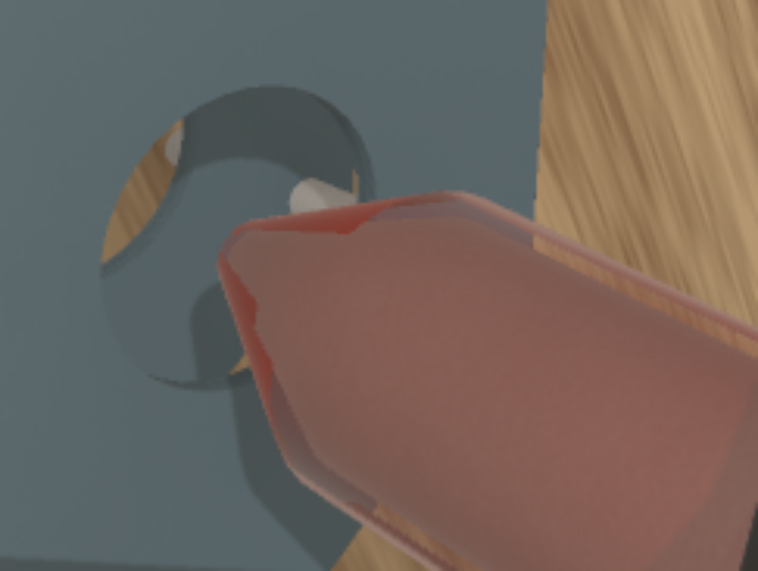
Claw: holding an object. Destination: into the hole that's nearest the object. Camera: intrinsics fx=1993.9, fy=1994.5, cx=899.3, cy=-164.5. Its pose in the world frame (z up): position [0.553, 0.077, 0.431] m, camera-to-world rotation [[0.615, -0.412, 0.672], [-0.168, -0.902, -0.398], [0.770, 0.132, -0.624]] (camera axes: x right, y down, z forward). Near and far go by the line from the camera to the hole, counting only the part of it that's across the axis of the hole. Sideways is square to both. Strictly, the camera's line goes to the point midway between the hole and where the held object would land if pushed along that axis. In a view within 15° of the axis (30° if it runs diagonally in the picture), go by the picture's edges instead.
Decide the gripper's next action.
Swing the object's tail end 3 degrees up in the image, pivoting on its leading end. Shift the object 1.3 mm up in the image. Then guide it straight in.
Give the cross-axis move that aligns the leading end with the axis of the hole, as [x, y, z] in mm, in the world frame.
[1.1, 0.7, 0.0]
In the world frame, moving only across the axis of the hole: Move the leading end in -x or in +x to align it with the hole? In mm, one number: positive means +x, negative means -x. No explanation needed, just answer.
1.1
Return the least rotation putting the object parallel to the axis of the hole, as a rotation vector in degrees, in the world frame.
[-3, 2, 0]
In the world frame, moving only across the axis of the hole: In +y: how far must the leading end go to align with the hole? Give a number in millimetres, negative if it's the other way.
0.7
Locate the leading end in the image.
(250, 254)
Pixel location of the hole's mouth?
(246, 238)
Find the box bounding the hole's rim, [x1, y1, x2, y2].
[100, 86, 376, 391]
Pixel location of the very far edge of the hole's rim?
(354, 288)
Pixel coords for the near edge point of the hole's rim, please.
(126, 182)
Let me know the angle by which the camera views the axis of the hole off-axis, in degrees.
38 degrees
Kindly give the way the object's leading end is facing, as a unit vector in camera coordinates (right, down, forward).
[-0.76, -0.19, 0.62]
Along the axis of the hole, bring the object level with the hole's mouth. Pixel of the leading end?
(239, 249)
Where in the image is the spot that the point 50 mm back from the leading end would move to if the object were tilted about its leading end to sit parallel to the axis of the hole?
(598, 416)
